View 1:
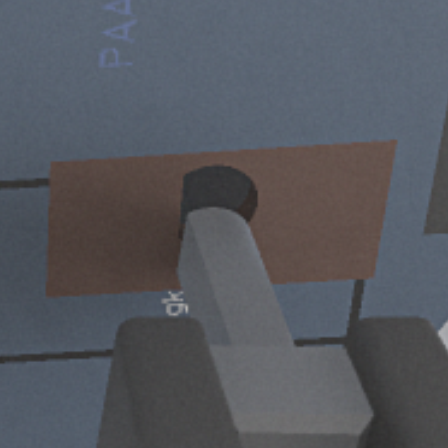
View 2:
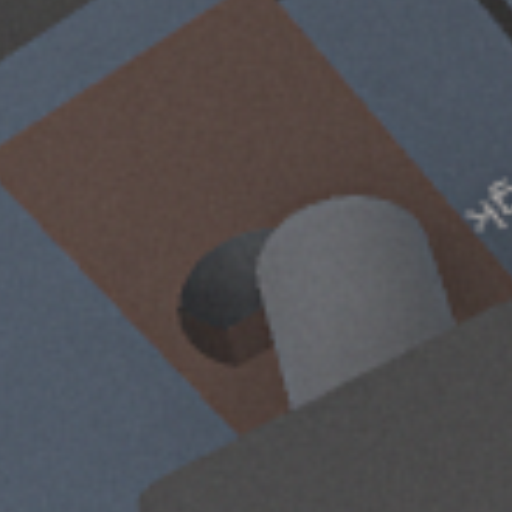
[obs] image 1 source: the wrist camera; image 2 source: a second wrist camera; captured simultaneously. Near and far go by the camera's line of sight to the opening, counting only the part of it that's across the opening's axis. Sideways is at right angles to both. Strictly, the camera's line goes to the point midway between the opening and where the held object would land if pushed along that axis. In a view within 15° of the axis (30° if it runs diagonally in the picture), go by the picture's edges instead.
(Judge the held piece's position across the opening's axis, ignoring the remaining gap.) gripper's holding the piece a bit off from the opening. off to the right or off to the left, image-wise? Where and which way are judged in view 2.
to the right
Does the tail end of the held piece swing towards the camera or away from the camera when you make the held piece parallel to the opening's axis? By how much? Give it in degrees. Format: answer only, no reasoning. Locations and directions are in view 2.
towards, 1°
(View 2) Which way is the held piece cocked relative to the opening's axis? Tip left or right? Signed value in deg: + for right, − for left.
1
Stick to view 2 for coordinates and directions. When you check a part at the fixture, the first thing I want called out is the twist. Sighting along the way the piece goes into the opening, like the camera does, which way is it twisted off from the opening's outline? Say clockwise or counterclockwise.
clockwise
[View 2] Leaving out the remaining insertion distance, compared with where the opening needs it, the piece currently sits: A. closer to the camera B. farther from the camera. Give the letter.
A
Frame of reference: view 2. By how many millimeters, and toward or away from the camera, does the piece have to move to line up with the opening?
1.2 mm away from the camera.
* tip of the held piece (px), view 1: (206, 242)
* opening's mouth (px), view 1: (209, 205)
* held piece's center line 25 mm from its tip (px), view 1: (270, 426)
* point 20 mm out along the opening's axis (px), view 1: (263, 350)
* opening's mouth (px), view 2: (268, 299)
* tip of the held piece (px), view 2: (341, 259)
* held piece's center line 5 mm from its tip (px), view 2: (362, 329)
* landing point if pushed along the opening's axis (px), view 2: (340, 256)
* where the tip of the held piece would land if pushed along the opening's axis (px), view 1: (205, 240)
